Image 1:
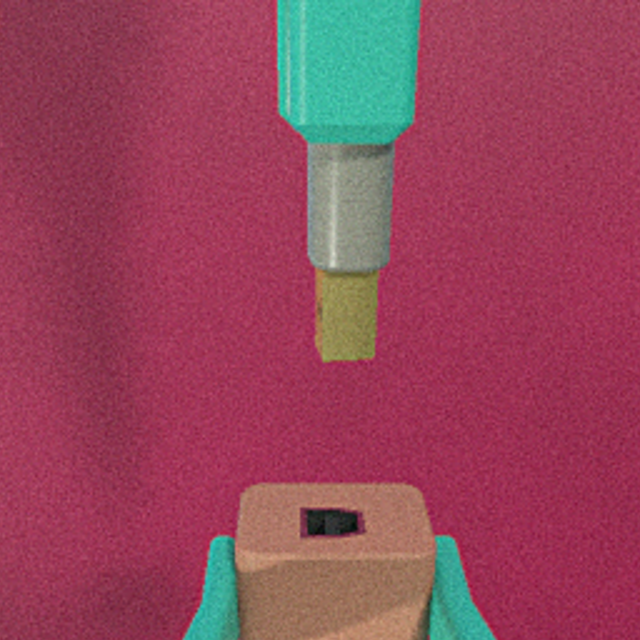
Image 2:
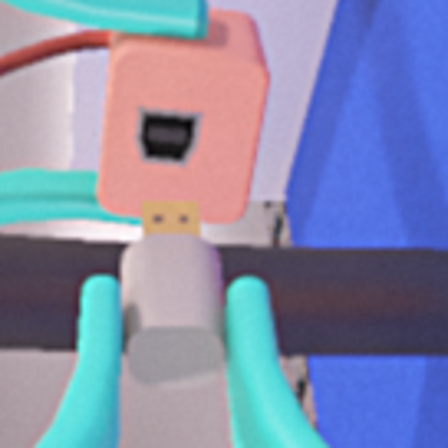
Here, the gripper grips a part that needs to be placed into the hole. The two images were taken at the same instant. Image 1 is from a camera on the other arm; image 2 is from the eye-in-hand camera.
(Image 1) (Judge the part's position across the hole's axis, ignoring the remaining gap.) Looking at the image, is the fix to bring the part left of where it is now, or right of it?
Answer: The fix is to bring it left.

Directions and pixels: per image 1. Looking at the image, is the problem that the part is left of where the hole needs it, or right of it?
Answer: It's right of it.

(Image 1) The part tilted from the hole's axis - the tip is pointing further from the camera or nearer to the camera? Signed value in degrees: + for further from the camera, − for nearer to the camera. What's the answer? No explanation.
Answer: 0

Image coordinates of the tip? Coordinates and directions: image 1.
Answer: (345, 353)

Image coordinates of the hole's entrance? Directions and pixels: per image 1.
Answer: (332, 522)

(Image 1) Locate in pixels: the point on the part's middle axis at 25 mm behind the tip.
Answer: (350, 150)

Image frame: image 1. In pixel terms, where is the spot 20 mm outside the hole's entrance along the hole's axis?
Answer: (334, 396)

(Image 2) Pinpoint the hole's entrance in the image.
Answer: (166, 137)

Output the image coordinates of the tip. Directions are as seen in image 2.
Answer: (169, 222)

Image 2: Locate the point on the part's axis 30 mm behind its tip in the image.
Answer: (174, 339)

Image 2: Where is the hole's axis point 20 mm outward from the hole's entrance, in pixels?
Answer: (169, 194)

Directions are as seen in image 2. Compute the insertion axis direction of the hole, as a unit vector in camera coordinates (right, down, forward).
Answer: [0.02, -0.56, 0.83]

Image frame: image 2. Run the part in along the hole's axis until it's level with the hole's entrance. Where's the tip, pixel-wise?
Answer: (165, 144)

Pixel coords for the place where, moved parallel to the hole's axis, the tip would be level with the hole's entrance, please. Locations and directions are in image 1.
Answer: (340, 522)
